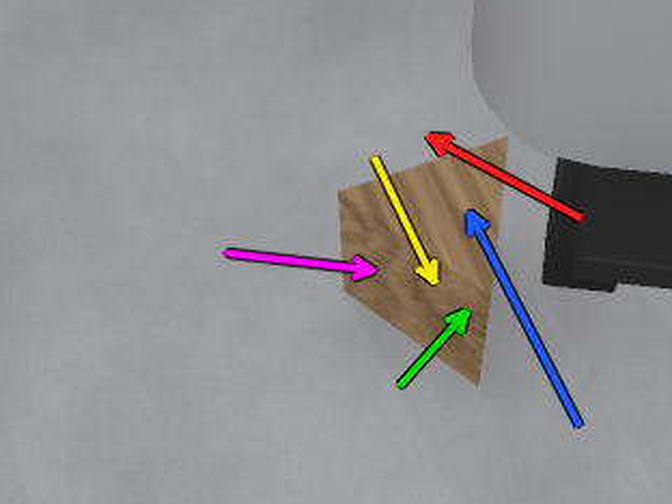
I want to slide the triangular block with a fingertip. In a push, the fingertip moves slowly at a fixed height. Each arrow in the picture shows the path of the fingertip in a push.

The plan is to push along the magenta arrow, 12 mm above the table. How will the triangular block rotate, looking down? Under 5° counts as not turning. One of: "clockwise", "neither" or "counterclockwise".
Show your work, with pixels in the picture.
The push goes from (227, 253) to (372, 270).
In the picture, it goes mostly right.
The center of mass is at (442, 257). Projected to the push's height, it's at (440, 278).
The push's line passes through the center of mass.
Pushing right, through the center of mass, slides it with almost no turn.
Answer: neither
